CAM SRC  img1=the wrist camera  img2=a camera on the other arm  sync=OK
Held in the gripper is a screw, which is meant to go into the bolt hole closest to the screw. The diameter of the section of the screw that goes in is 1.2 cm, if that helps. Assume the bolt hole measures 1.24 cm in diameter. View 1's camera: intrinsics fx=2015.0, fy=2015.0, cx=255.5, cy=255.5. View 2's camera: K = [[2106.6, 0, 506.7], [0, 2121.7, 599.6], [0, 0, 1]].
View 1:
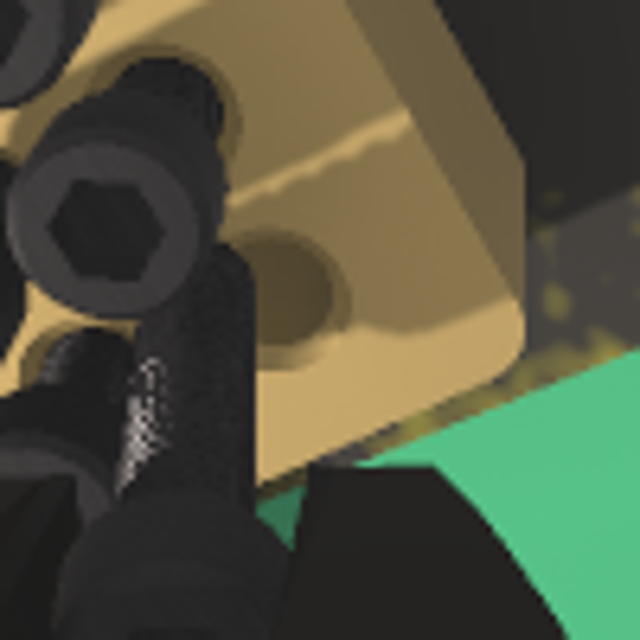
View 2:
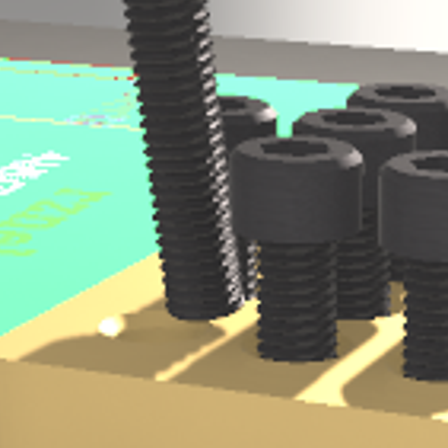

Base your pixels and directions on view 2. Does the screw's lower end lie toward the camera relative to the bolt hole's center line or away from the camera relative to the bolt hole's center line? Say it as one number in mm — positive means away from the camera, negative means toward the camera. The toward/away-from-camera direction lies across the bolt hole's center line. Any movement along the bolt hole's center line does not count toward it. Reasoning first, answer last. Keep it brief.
View 2: tip at [206, 307], bolt hole at [156, 326]
View 1: tip at [198, 286], bolt hole at [272, 301]
Let g be the gap along the axis, d the offset away from view 2's camera, and s the offset to the right in view 2
s ≈ 7.3 mm
In view 2 it looks 2.6 mm out along the axis: 0.96 g + 0.29 d = 2.6
In view 1 it looks 0.6 mm out along the axis: 0.44 g + 0.85 d - 0.3 s = 0.6
Solving: g = 2.0 mm, d = 2.2 mm
So: 2.2

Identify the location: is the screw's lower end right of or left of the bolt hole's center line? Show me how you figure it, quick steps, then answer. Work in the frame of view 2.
Tip at [206, 307], bolt hole at [156, 326]
Gap along the axis ≈ 2.1 mm
Pushed straight in, it lands at [206, 321]
Its miss has a component of 50.2 px right
Scale that way ≈ 6.86 px/mm
Offset = 50.2 / 6.86 = 7.3 mm
So: right

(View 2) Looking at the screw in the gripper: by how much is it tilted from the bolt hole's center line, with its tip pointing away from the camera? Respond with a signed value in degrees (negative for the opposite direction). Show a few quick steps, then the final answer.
If it were straight, the screw would be seen about 74° from end-on
It's seen about 69° from end-on
Its back end leans 74 - 69 = 5° toward the camera, so its tip points away from the camera
So: 5

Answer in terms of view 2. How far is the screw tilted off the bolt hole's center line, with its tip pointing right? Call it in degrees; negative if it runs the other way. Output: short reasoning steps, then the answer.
Tip at [206, 307]
30 mm back along its center line: [179, 106]
If it were straight, that would be at [201, 101]
The difference has a component of 22.3 px left
At about 7.15 px/mm, that's 22.3 / 7.15 = 3.1 mm
Its back end leans asin(3.1 / 30) = 6° that way, so its tip points right
So: 6

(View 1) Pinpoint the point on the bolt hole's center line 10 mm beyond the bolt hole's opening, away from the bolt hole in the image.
[260, 343]

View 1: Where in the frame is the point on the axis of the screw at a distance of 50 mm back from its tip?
[183, 546]

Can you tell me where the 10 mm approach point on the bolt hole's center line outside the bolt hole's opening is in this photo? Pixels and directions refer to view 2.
[154, 259]

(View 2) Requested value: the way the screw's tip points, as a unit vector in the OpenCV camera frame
[0.06, 0.87, 0.49]

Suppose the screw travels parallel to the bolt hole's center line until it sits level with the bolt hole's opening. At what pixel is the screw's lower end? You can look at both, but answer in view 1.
[201, 277]

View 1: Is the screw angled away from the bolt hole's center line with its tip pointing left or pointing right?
left

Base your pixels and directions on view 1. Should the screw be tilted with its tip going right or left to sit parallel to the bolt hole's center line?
right
